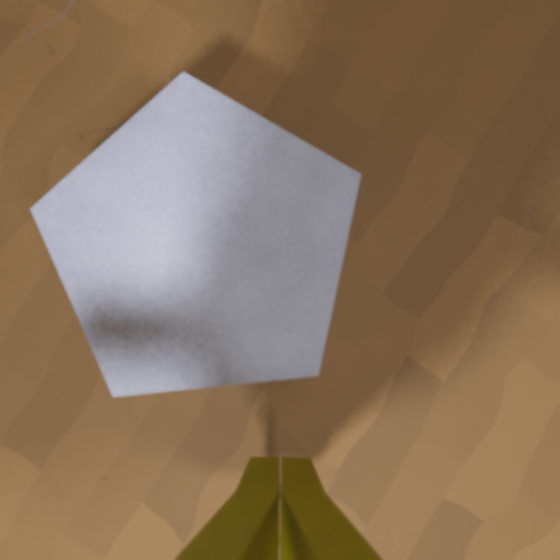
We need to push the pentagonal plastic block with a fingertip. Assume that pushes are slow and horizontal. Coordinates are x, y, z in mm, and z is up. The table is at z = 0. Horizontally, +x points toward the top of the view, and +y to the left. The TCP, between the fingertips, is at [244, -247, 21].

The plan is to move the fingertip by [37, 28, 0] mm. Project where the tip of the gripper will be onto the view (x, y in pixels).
[162, 332]

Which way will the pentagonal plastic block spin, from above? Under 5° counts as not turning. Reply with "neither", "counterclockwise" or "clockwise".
clockwise

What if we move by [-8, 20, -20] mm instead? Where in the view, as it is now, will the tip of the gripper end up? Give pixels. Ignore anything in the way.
[207, 492]
